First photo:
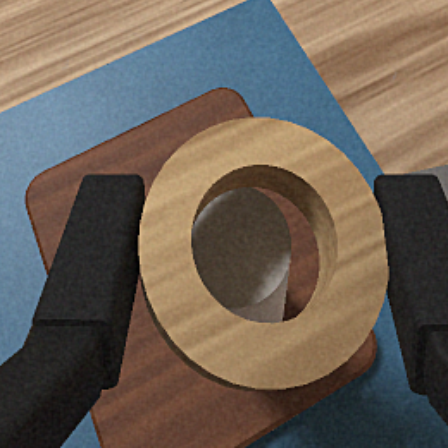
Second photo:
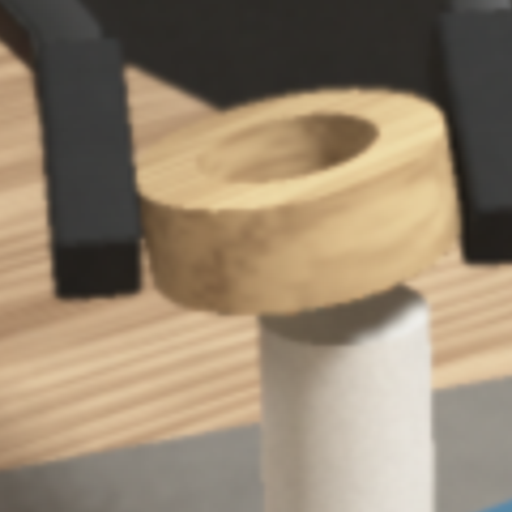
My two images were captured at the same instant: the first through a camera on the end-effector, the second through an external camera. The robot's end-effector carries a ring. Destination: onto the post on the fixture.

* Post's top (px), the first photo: [232, 242]
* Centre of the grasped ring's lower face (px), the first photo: [253, 255]
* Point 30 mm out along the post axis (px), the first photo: [224, 185]
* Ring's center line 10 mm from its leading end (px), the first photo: [262, 242]
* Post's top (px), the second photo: [342, 309]
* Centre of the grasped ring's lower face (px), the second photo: [306, 250]
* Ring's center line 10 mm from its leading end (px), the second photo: [291, 167]
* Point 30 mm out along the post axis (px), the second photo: [335, 55]
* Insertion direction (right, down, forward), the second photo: [0.03, 0.96, 0.27]
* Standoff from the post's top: 0.0061 m
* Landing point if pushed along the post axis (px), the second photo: [308, 300]
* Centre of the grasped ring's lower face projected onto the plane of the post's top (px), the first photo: [254, 264]
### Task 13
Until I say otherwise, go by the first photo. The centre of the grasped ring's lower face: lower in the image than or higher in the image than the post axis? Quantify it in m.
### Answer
0.0033 m lower
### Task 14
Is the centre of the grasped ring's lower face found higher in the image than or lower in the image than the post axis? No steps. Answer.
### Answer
Lower
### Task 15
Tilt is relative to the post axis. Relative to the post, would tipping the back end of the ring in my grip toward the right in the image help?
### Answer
No
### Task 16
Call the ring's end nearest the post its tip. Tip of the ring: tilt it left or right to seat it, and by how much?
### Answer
Right by 8°
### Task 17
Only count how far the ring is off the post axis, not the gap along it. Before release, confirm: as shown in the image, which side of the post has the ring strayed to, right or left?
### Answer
Right
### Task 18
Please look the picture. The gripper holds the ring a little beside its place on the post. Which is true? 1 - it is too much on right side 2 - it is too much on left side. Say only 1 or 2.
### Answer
1
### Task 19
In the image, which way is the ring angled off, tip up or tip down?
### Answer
Tip up
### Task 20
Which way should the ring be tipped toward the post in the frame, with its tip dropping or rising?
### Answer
dropping
